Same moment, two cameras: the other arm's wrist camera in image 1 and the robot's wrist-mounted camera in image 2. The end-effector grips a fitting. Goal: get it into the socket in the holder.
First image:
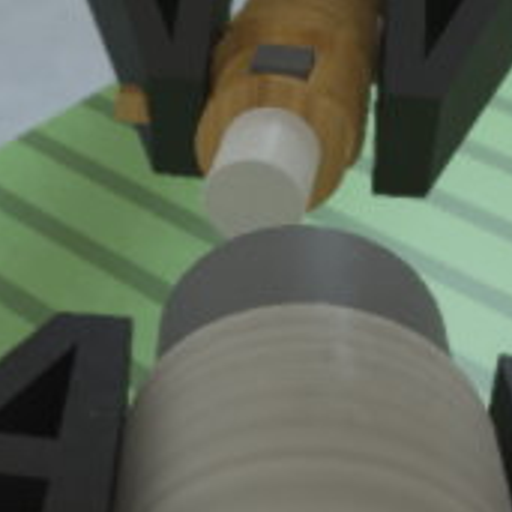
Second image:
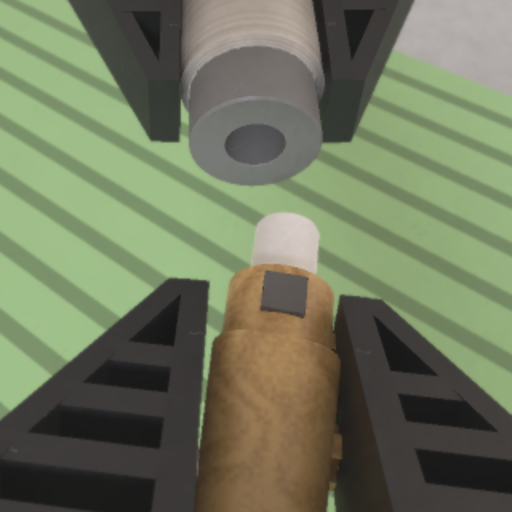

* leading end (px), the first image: (252, 204)
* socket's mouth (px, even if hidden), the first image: (300, 344)
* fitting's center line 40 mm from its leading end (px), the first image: (314, 22)
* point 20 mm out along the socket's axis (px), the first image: (292, 200)
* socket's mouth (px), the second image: (255, 145)
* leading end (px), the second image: (287, 230)
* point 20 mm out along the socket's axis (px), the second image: (262, 259)
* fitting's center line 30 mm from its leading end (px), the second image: (262, 456)
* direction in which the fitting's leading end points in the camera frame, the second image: [0.22, -0.75, 0.63]
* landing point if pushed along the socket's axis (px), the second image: (278, 139)
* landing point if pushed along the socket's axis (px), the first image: (252, 323)
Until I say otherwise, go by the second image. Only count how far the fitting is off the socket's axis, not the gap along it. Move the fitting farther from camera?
Yes
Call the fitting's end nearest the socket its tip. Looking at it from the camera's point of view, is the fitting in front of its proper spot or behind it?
front
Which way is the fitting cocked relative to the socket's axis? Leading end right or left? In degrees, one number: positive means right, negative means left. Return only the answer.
9.2
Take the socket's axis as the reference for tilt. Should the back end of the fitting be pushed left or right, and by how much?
Right, 9.2°
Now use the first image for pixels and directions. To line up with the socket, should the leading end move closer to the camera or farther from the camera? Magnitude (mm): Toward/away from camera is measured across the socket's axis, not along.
farther, 1.7 mm
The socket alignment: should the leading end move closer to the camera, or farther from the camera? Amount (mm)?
farther, 1.7 mm
